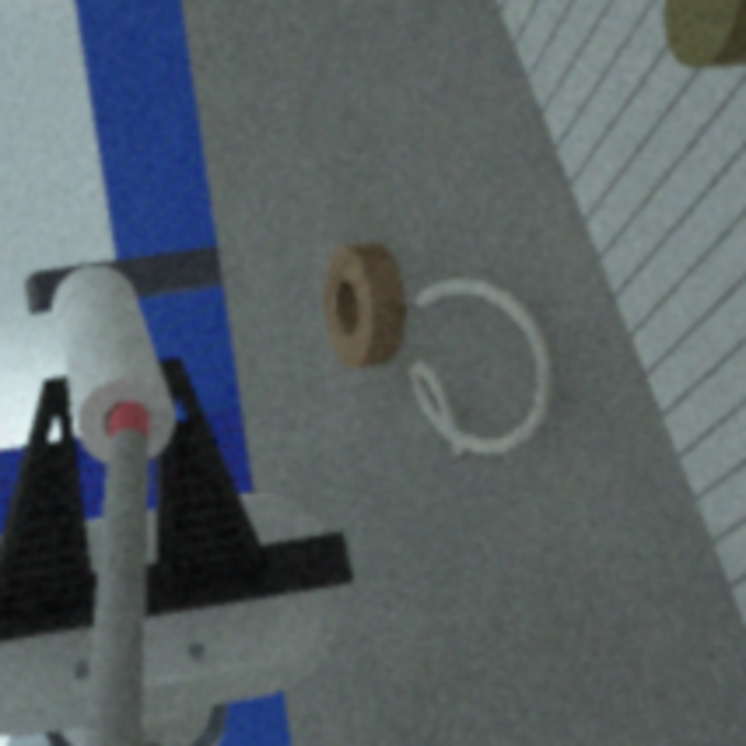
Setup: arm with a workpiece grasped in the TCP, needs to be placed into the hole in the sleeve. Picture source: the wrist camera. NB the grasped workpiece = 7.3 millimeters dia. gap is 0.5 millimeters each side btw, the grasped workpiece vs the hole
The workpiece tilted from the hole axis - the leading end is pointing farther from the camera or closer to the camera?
farther
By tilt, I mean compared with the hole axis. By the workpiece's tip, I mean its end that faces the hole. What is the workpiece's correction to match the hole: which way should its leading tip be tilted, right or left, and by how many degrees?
Left, 8 degrees
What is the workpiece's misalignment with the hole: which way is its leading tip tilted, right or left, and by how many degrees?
Right, 8 degrees
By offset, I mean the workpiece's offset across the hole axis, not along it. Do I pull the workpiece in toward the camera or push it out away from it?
Push it out away from the camera, 1 mm.
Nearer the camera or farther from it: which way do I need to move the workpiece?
Farther from it.
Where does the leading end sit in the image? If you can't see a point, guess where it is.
(130, 417)
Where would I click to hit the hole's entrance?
(126, 422)
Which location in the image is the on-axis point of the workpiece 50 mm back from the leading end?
(122, 560)
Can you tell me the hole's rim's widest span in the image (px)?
44 px
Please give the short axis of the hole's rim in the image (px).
39 px
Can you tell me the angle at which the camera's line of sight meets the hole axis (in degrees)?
29°
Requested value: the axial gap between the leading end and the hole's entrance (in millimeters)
1 mm
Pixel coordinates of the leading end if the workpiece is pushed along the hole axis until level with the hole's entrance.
(130, 415)
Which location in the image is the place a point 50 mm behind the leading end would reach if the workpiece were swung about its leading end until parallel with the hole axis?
(172, 565)
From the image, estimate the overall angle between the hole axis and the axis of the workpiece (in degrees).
9°
